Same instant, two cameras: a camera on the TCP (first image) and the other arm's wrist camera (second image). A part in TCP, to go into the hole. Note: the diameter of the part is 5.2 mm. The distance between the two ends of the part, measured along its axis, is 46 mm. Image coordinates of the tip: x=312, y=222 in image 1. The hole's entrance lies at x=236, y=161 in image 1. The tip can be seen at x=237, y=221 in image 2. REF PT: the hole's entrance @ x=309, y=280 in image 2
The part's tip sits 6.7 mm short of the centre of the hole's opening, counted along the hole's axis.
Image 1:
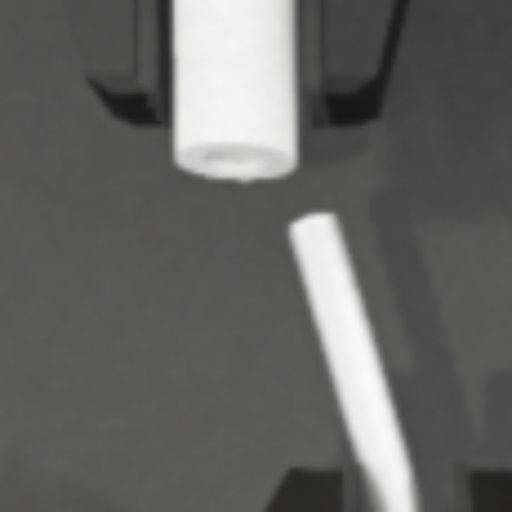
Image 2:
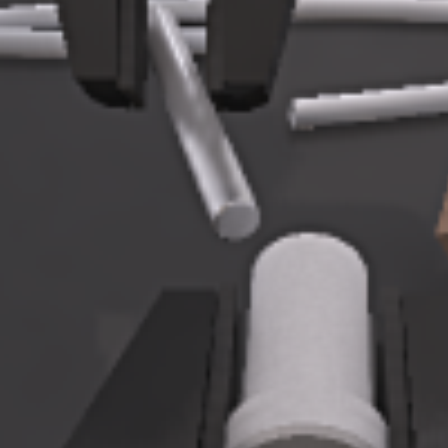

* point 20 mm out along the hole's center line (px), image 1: x=237, y=360
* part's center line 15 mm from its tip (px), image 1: x=355, y=367
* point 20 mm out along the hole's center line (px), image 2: x=311, y=172
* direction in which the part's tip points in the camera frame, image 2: [0.28, 0.68, -0.68]
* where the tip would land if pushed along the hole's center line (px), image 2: x=233, y=260
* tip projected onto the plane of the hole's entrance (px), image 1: x=312, y=154

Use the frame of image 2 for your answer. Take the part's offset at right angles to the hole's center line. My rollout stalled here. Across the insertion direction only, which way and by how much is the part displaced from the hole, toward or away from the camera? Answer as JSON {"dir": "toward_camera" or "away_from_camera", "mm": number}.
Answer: {"dir": "toward_camera", "mm": 2.1}

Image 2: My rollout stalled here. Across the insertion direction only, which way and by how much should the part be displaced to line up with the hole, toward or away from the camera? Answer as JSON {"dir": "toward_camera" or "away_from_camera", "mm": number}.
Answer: {"dir": "away_from_camera", "mm": 2.1}

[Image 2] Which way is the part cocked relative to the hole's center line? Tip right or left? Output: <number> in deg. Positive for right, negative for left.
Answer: 17

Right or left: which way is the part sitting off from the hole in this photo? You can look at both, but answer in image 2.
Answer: left

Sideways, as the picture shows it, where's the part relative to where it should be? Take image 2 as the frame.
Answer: Too far left

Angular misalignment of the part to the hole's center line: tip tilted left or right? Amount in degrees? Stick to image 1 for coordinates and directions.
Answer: 17° left
